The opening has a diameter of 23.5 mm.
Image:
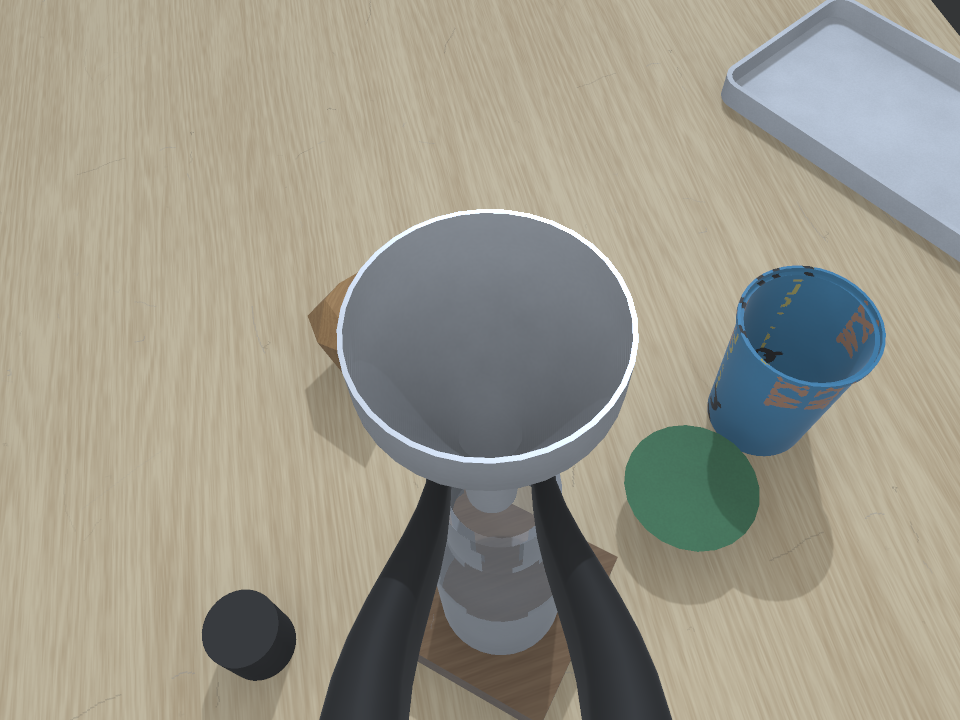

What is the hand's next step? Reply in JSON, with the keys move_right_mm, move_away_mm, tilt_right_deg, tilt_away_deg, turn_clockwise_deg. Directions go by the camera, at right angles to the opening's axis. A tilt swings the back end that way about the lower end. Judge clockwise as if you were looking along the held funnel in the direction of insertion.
{"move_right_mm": 1.8, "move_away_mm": 1.5, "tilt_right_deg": 0, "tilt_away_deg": 0, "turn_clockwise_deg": 0}

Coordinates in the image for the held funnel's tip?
(491, 488)

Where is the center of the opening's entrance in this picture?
(499, 486)

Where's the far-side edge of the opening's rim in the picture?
(498, 438)

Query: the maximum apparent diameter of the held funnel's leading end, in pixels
51 px

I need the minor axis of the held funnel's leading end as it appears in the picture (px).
48 px

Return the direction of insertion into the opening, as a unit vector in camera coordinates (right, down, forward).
[0.02, 0.50, 0.86]

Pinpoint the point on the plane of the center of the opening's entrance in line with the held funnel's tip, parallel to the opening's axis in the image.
(491, 492)
